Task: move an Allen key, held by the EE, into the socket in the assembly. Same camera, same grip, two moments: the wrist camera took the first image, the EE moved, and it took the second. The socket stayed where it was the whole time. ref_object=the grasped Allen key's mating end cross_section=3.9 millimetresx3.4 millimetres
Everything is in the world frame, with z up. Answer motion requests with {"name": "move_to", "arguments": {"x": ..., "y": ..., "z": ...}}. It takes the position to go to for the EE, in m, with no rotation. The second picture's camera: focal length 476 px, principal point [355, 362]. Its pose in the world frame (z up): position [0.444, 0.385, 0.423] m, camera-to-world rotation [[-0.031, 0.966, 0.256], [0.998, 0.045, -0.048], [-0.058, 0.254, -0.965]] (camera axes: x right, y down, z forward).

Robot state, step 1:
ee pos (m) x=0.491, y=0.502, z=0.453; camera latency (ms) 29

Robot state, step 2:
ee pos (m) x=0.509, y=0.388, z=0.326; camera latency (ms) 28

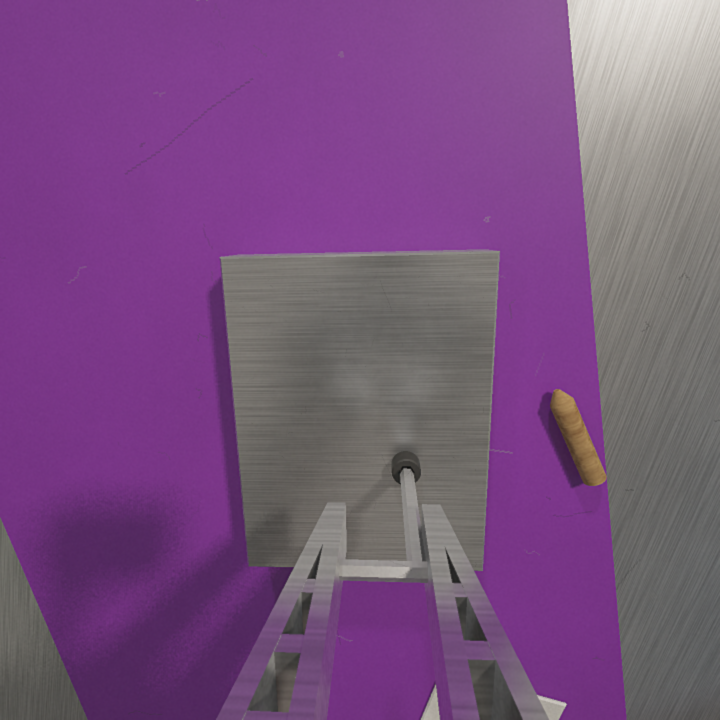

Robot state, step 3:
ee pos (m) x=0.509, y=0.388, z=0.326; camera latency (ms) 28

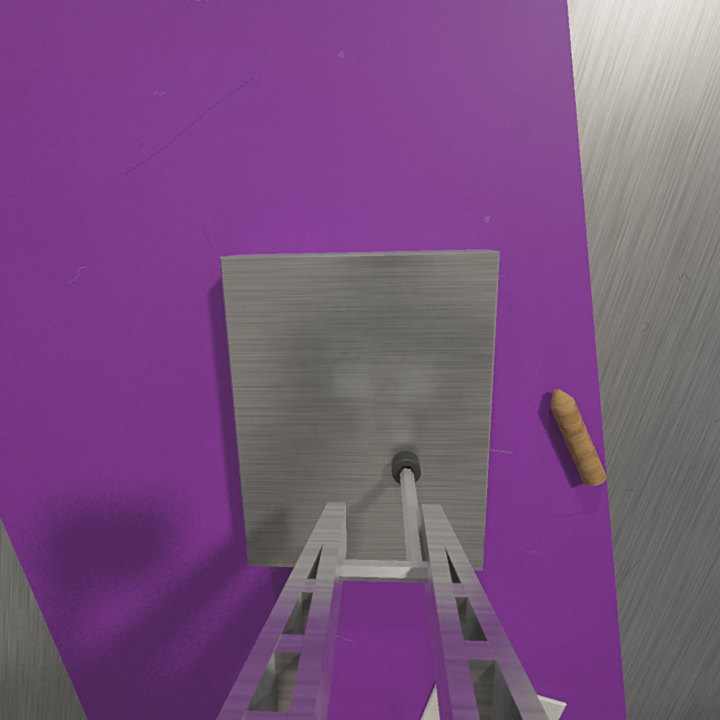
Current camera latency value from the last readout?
28 ms
